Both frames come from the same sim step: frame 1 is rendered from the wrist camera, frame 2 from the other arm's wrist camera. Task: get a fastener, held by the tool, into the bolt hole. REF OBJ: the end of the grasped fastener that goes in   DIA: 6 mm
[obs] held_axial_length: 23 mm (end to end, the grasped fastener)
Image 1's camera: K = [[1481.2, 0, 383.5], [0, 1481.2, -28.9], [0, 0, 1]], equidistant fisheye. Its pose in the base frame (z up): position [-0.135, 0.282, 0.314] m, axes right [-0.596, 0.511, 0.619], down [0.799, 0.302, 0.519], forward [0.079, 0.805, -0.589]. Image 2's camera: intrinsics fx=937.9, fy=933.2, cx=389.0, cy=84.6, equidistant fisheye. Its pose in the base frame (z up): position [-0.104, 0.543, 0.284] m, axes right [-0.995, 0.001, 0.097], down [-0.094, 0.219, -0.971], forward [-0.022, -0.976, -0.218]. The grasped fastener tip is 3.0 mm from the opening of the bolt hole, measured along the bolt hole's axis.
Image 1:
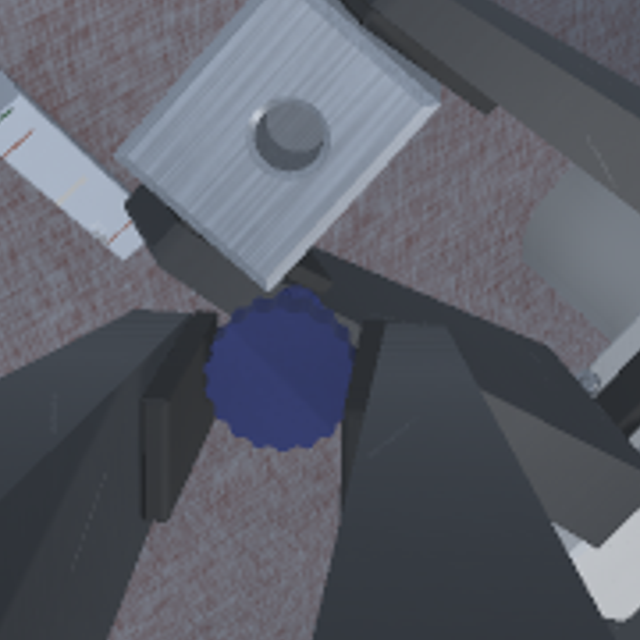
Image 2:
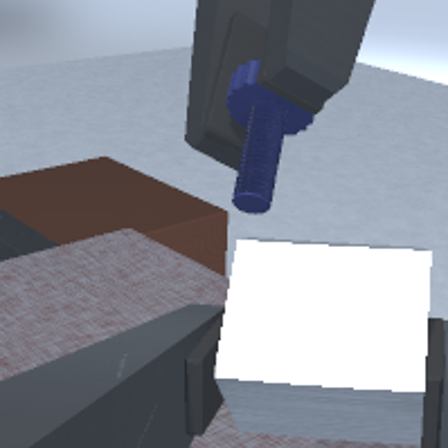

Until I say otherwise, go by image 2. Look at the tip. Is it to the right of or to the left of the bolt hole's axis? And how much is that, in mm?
Left, 15 mm

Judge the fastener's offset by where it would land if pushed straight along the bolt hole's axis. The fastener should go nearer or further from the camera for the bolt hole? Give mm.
Further, 11 mm.

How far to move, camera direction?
11 mm away from the camera.

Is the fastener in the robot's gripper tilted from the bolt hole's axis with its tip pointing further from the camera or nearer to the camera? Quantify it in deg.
Further, 1.1°
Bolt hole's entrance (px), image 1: [288, 139]
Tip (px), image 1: [296, 311]
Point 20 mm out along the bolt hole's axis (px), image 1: [268, 176]
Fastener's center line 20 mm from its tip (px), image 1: [282, 372]
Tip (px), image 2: [251, 204]
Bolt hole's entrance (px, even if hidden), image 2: [342, 270]
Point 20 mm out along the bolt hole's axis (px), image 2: [353, 166]
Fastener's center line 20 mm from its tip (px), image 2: [272, 99]
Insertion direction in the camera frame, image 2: [-0.07, 0.76, -0.65]
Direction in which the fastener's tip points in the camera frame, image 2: [-0.08, 0.77, -0.63]
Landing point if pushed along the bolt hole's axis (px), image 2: [248, 221]
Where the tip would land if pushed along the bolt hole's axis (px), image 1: [298, 303]

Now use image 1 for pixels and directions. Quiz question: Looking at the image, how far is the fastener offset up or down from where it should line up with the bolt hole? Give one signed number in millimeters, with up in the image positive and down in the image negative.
-18 mm

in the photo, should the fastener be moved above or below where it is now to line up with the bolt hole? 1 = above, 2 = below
1
